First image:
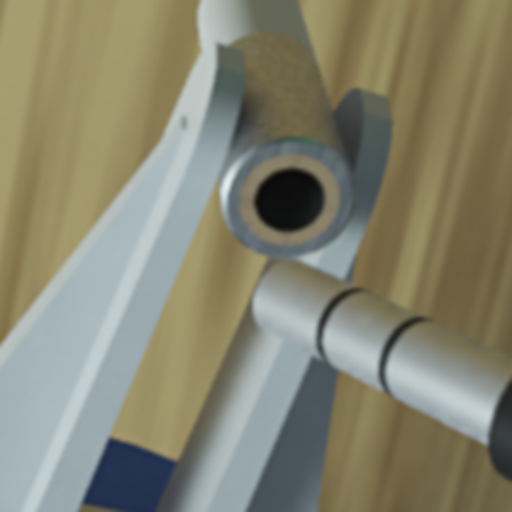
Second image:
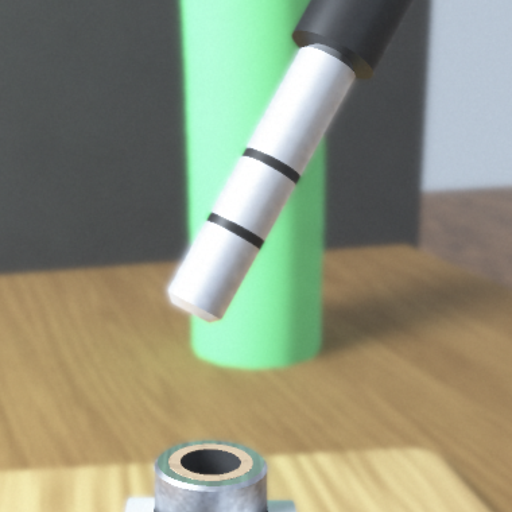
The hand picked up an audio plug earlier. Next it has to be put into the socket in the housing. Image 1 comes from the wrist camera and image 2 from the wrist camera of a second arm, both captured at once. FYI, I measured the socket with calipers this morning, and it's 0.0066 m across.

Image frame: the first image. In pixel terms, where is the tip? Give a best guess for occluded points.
(277, 292)

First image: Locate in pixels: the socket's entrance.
(289, 200)

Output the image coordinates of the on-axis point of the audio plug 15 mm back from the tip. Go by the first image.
(397, 350)

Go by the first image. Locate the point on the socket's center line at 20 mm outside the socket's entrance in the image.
(311, 299)

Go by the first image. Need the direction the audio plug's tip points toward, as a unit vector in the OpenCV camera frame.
[-0.74, -0.20, 0.65]

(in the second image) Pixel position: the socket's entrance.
(210, 461)

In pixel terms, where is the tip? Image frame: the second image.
(190, 313)

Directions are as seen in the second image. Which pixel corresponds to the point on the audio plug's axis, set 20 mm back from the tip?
(284, 141)

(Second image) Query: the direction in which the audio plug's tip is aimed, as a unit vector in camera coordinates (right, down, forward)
[-0.48, 0.88, 0.00]

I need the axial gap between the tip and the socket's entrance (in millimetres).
17 mm

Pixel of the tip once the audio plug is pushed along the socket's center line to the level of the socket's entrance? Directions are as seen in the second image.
(191, 467)

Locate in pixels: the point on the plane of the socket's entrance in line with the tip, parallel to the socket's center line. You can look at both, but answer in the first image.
(262, 208)
